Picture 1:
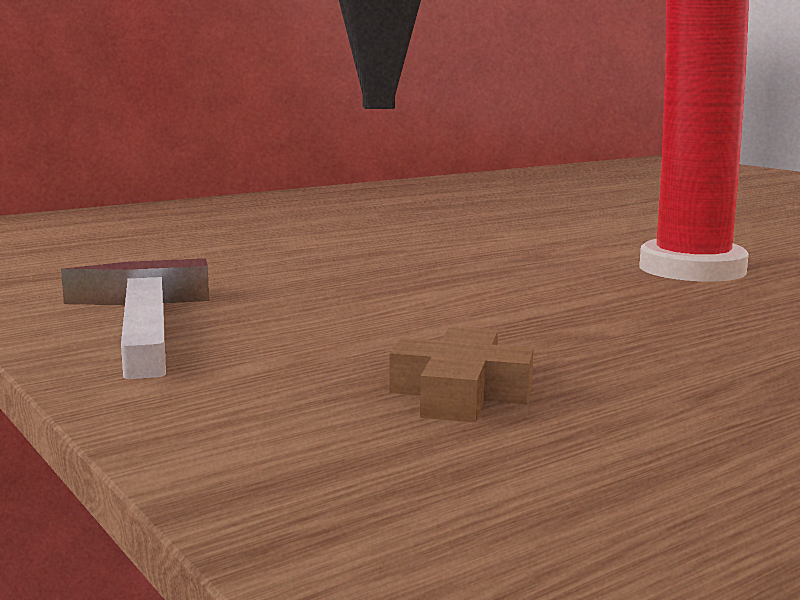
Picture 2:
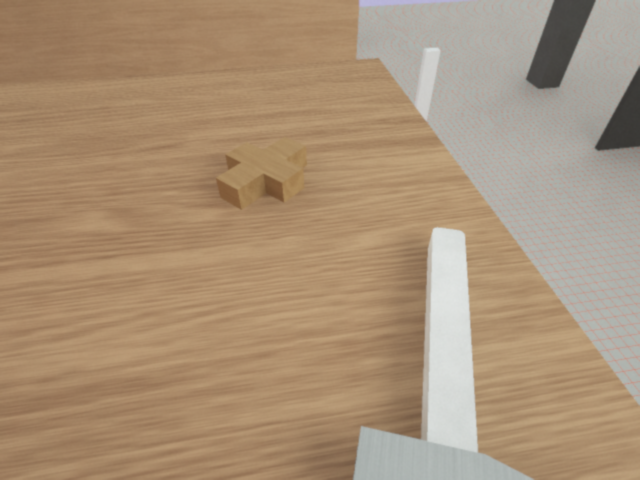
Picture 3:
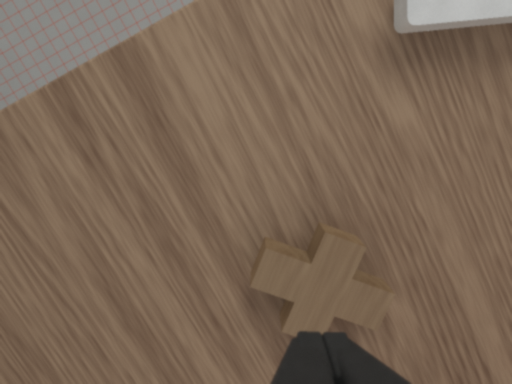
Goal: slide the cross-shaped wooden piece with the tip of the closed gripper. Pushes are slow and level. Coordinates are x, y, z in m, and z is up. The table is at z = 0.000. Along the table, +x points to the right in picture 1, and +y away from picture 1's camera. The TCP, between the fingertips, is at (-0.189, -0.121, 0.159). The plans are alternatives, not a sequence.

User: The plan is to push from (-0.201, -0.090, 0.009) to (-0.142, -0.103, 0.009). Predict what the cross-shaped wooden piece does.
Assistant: It slides, and turns counterclockwise by about 25° (seen from above).

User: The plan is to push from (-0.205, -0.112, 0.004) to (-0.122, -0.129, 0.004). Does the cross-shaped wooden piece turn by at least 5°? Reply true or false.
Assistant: true

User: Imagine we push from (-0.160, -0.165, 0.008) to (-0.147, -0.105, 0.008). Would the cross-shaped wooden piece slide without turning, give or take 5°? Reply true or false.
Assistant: true
